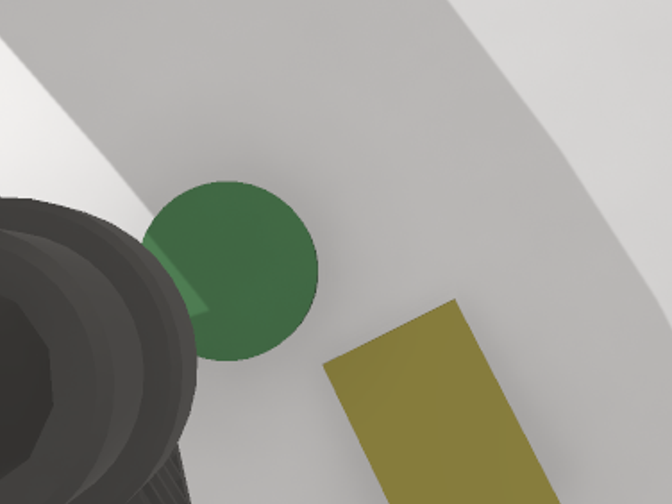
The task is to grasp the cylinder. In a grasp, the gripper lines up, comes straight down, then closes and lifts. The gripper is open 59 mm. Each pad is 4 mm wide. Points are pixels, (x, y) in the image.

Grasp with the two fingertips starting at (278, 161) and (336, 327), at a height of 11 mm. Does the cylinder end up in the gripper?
No
